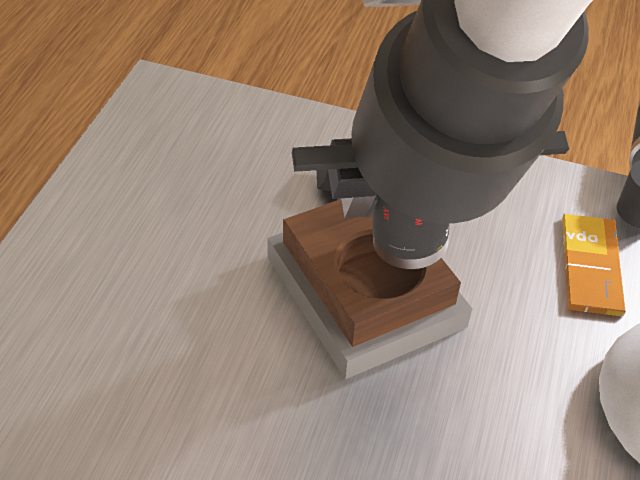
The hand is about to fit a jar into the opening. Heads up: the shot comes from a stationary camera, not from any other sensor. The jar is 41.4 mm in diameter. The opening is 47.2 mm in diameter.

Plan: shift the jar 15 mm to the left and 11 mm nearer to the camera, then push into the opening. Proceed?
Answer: No. Tilt the jar's back end 5.9 degrees to the right, pivoting on its lower end. Then make that move, and guide it straight in.
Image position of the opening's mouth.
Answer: (380, 262)
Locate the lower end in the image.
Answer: (410, 242)
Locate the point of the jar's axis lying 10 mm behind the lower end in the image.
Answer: (410, 230)
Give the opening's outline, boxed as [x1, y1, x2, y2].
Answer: [337, 231, 422, 296]
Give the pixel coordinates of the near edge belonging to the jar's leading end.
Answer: (407, 268)
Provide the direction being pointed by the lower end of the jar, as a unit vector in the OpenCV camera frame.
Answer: [0.07, 0.66, 0.75]
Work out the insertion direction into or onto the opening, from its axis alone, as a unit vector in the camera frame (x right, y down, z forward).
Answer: [-0.04, 0.67, 0.74]
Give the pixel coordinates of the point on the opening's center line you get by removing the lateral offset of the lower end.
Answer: (381, 253)
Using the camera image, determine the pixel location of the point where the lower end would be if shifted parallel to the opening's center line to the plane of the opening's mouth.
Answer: (408, 252)
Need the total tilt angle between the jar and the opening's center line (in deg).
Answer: 6.2
